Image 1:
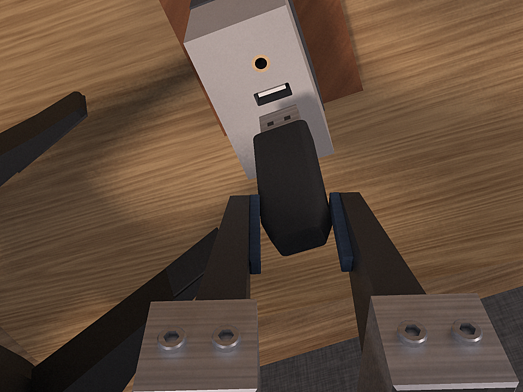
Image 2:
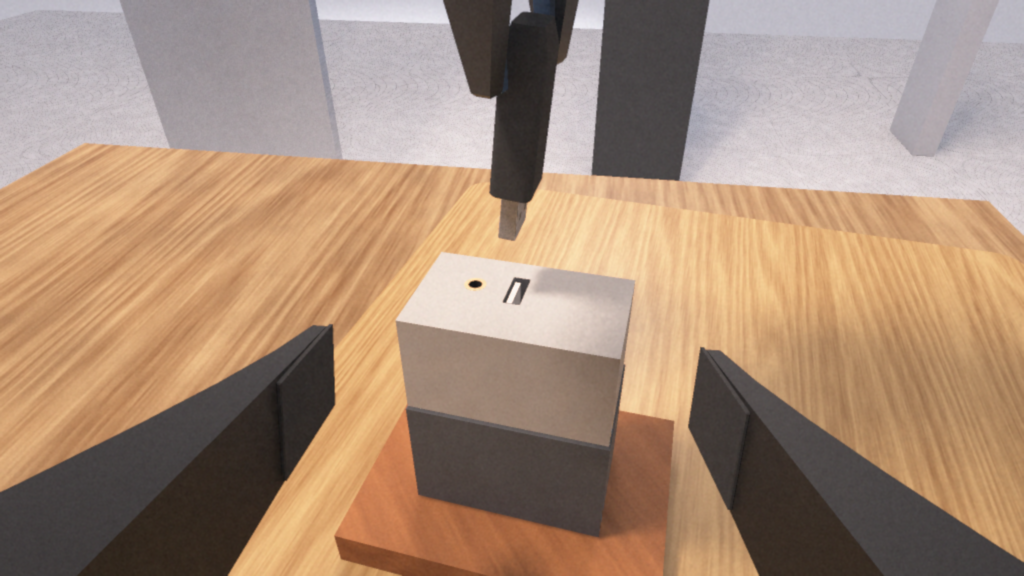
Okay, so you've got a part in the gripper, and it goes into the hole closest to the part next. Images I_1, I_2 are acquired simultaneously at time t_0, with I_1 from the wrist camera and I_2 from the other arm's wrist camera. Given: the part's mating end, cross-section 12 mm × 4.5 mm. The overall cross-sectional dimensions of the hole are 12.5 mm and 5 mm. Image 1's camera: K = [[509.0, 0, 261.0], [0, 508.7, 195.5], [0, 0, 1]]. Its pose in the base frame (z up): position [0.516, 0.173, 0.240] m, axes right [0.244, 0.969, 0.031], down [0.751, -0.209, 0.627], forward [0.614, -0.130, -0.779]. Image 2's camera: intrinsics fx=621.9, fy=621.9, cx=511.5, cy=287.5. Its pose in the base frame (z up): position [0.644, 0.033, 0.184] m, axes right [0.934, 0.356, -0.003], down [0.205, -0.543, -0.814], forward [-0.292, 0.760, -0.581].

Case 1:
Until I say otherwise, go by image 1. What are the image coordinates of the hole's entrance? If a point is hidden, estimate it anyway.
[272, 94]
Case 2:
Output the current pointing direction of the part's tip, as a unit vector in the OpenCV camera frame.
[-0.07, -0.69, 0.72]
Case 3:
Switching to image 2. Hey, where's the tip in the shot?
[512, 228]
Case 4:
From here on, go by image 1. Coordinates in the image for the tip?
[279, 115]
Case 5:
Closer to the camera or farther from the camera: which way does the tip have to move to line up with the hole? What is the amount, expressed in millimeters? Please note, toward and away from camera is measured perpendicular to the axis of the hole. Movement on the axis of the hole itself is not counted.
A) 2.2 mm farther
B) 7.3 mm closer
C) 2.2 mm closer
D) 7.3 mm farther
A
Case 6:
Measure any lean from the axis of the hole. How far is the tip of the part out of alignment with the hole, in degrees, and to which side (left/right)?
2 degrees, left
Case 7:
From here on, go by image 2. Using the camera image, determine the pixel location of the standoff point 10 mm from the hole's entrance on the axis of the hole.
[516, 259]
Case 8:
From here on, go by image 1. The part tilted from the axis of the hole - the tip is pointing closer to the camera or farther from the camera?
closer
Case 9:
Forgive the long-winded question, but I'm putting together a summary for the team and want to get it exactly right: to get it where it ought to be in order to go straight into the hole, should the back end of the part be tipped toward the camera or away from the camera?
Toward
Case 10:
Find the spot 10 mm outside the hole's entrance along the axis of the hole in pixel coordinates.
[274, 109]
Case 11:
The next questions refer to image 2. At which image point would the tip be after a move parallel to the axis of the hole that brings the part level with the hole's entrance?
[512, 286]
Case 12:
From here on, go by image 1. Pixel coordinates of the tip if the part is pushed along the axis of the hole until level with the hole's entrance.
[276, 88]
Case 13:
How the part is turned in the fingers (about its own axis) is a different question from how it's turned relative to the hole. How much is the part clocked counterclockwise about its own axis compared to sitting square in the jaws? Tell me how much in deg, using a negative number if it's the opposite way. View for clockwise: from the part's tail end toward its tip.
+19
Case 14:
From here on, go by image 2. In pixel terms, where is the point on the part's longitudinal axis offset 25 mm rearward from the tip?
[521, 137]
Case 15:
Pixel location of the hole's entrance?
[516, 290]
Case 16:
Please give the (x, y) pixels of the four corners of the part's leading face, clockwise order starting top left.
[509, 216], [525, 219], [514, 242], [497, 238]
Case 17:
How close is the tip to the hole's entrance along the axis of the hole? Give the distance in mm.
18.2 mm
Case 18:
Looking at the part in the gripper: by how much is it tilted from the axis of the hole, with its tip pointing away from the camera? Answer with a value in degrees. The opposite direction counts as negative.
+1
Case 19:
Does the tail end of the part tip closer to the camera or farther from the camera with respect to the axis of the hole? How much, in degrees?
1° closer
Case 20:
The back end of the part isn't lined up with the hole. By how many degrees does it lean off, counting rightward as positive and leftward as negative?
+5°
